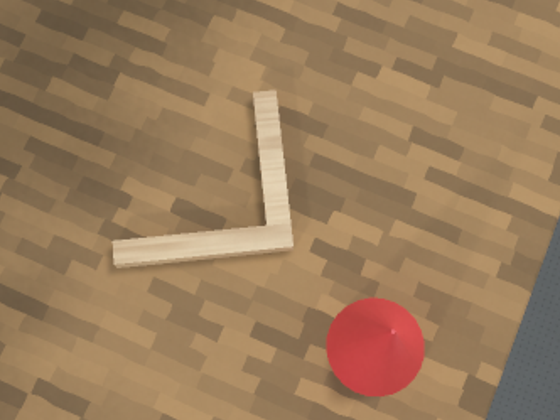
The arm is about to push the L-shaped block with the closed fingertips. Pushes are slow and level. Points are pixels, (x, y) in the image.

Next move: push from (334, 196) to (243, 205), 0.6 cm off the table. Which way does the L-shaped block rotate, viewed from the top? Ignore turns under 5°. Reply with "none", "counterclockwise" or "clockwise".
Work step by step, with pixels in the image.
In the image, it goes mostly left.
The center of mass is at (234, 206).
The push's line passes through the center of mass.
Pushing left, through the center of mass, slides it with almost no turn.
Answer: none
